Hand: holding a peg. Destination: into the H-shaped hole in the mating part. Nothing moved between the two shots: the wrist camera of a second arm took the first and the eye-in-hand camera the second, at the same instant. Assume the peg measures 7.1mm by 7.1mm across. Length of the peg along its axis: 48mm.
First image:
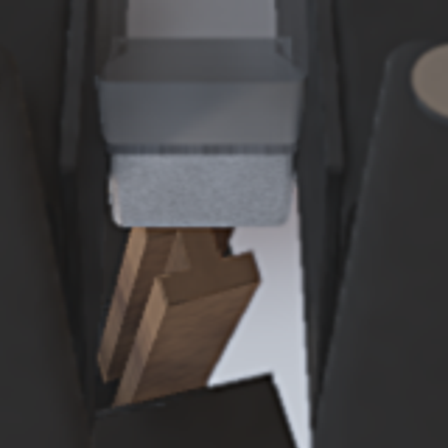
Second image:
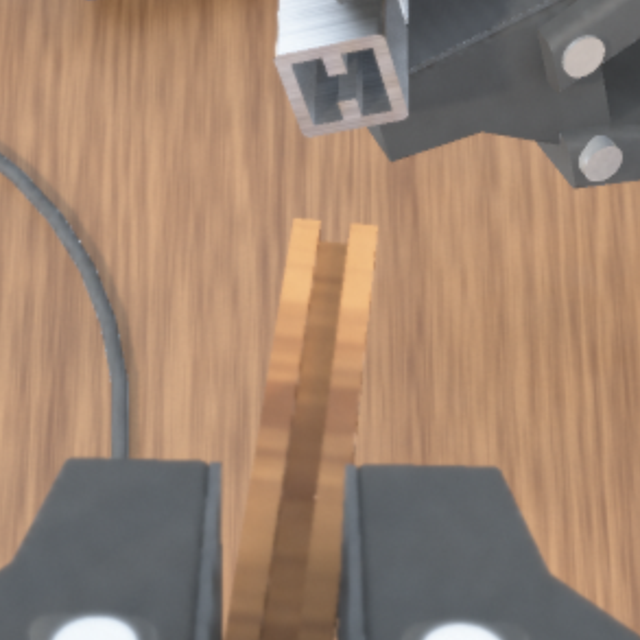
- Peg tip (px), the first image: (199, 244)
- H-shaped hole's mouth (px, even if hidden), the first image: (201, 141)
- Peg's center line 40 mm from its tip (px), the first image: (152, 366)
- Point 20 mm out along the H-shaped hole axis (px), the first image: (201, 243)
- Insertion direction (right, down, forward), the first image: [0.00, -0.50, -0.87]
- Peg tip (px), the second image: (334, 251)
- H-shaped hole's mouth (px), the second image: (342, 87)
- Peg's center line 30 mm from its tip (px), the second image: (296, 529)
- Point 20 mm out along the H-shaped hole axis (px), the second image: (337, 244)
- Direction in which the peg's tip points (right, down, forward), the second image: [0.10, -0.74, 0.67]
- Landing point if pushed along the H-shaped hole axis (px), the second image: (339, 87)
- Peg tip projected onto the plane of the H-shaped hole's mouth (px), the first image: (199, 138)
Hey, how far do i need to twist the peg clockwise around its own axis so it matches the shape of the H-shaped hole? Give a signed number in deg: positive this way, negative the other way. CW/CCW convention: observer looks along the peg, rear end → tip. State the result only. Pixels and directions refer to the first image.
-17.5
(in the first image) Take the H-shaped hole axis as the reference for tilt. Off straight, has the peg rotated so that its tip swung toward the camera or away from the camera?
Toward the camera
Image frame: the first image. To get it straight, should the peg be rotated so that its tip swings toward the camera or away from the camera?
Away from the camera
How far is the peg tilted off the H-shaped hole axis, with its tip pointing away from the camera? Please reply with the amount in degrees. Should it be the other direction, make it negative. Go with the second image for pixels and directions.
5.1
